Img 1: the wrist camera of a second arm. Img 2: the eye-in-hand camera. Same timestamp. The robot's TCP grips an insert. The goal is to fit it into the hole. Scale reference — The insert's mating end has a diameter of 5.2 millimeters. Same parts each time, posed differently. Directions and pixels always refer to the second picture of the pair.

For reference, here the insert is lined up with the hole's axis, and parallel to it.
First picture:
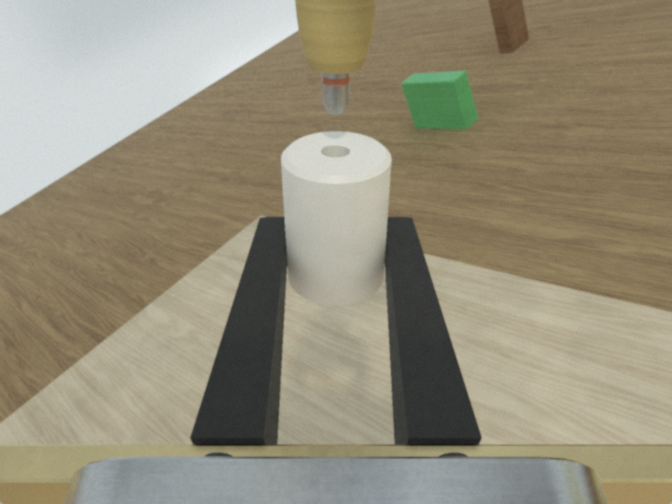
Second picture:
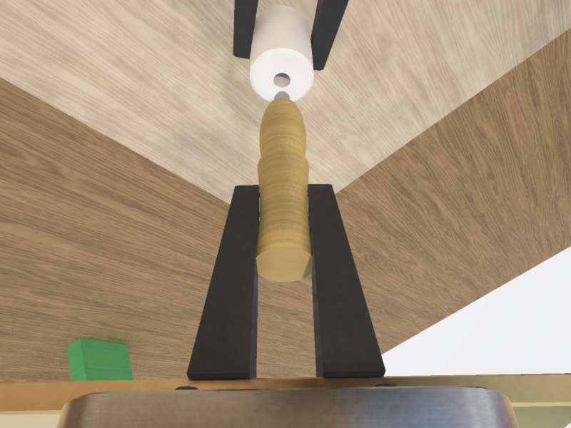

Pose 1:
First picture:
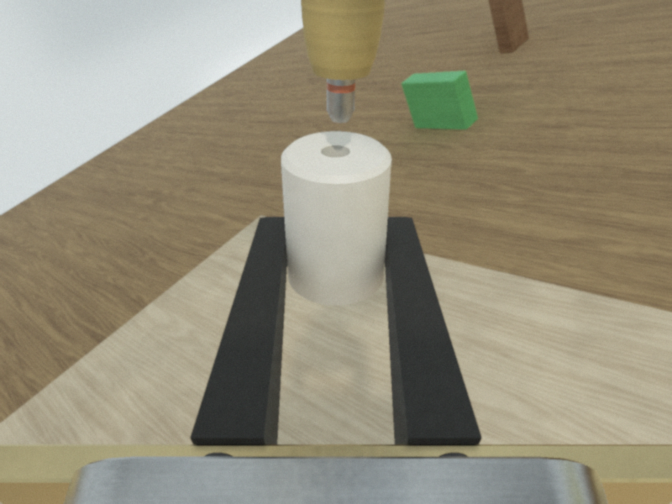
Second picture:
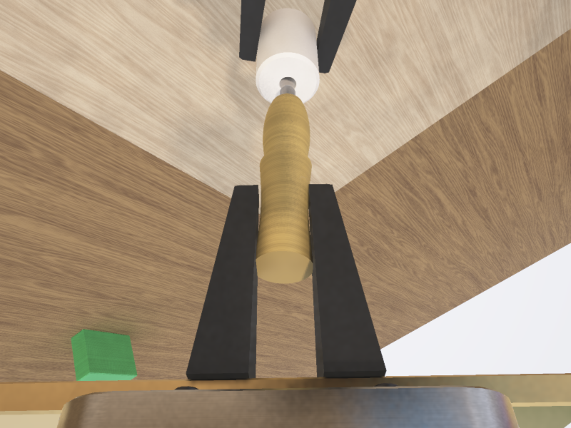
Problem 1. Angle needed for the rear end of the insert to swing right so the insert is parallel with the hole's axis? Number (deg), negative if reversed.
1

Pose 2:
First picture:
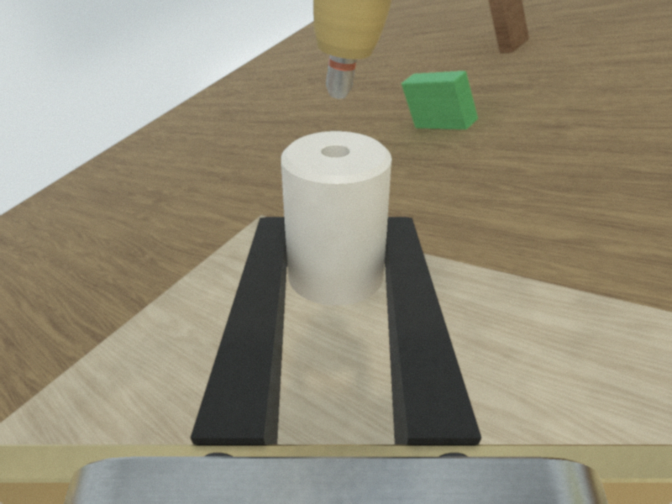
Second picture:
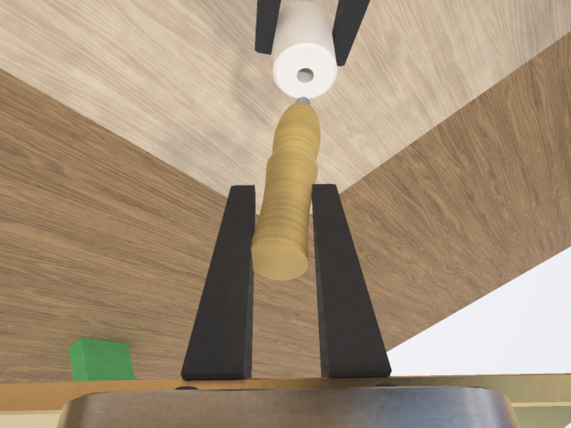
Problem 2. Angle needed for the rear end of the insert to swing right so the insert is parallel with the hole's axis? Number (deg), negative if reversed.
7
